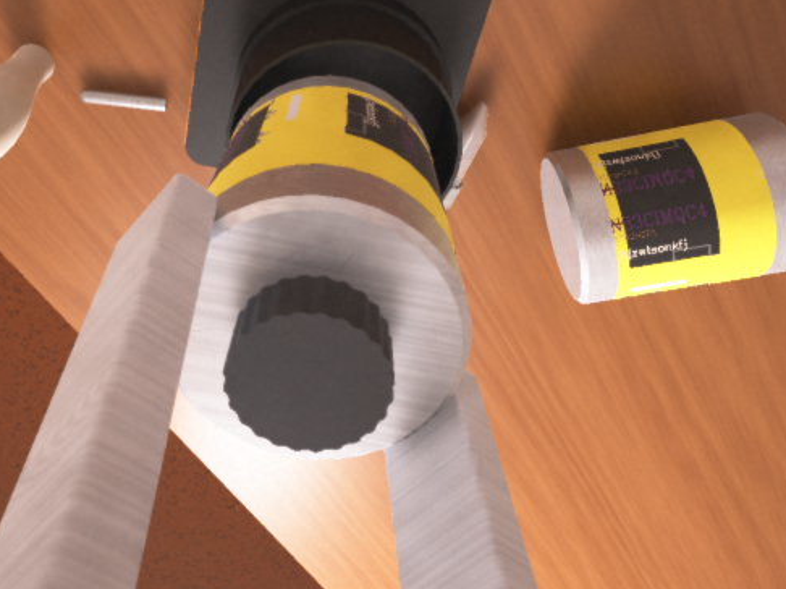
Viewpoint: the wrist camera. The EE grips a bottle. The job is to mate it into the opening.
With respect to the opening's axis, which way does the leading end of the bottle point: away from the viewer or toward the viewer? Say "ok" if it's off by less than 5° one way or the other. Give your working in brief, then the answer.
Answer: Leading end at x=328, y=172
50 mm back along its center line: x=320, y=256
If it were straight, that would be at x=327, y=278
The difference has a component of 20.6 px toward the viewer
At about 3.37 px/mm, that's 20.6 / 3.37 = 6.1 mm
Its rear end leans asin(6.1 / 50) = 7° that way, so its leading end points away from the viewer
So: Away
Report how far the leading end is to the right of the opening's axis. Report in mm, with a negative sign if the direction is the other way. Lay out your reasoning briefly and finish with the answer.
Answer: Leading end at x=328, y=172, opening at x=343, y=152
Gap along the axis ≈ 4.7 mm
Pushed straight in, it lands at x=328, y=165
Its miss has a component of 14.8 px to the left
Scale that way ≈ 3.29 px/mm
Offset = 14.8 / 3.29 = 4.5 mm
So: -4.5
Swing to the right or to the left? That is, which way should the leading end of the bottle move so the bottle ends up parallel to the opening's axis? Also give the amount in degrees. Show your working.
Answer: Leading end at x=328, y=172
50 mm back along its center line: x=320, y=256
If it were straight, that would be at x=327, y=278
The difference has a component of 7.1 px to the left
At about 4.2 px/mm, that's 7.1 / 4.2 = 1.7 mm
Its rear end leans asin(1.7 / 50) = 2° that way, so its leading end points to the right
So: Left, 2°
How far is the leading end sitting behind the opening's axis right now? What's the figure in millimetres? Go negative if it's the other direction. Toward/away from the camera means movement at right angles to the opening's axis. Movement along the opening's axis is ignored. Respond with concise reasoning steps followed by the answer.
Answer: Leading end at x=328, y=172, opening at x=343, y=152
Gap along the axis ≈ 4.7 mm
Pushed straight in, it lands at x=328, y=165
Its miss has a component of 12.5 px away from the viewer
Scale that way ≈ 2.87 px/mm
Offset = 12.5 / 2.87 = 4.4 mm
So: +4.4
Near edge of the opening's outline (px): x=342, y=44
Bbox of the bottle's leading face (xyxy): [233, 80, 424, 256]
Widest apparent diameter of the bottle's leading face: 191 px
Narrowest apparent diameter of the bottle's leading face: 175 px
